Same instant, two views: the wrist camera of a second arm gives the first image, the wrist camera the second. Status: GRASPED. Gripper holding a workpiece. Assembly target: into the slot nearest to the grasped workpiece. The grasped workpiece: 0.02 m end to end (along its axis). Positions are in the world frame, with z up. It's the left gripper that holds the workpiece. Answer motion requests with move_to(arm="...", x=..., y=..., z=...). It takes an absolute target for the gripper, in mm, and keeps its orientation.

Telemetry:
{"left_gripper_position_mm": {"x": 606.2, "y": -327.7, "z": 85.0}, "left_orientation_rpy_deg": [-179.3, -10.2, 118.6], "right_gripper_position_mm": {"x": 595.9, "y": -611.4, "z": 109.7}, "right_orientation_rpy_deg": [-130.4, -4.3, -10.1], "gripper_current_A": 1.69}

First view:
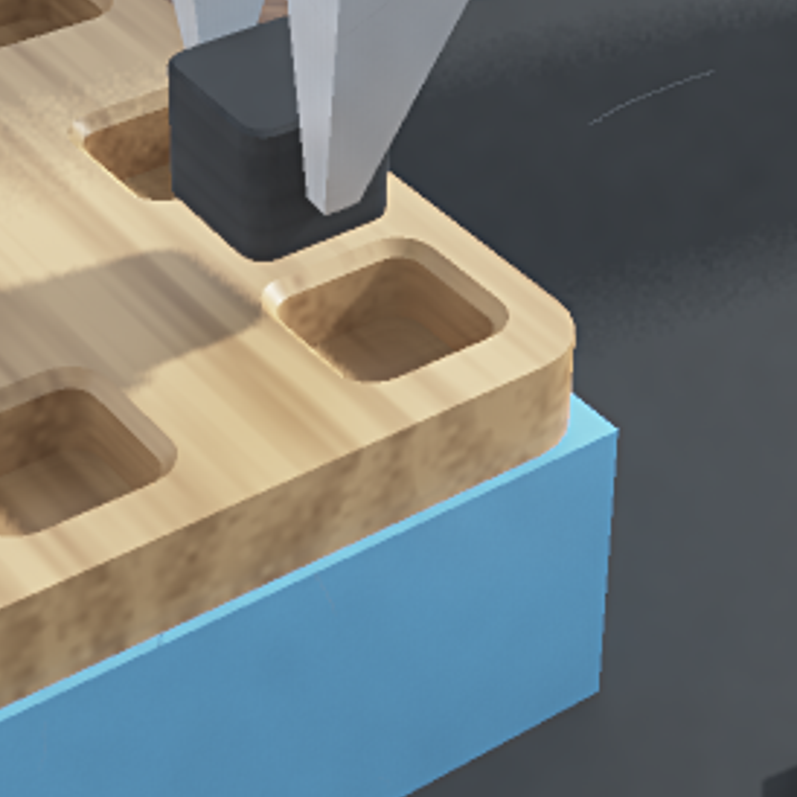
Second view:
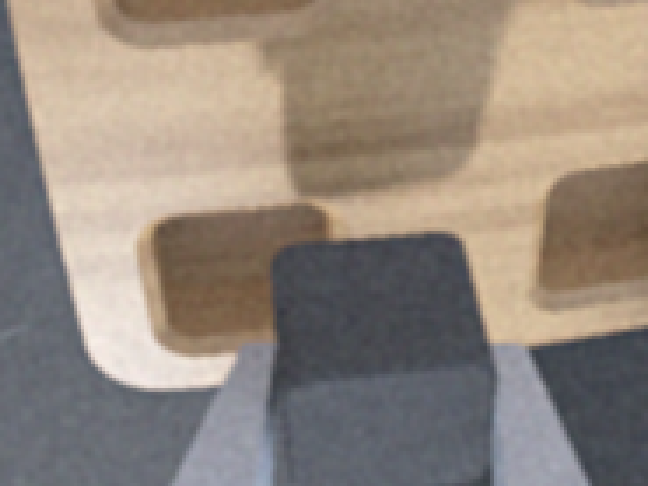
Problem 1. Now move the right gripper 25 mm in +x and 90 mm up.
move_to(arm="right", x=620.9, y=-611.4, z=199.7)
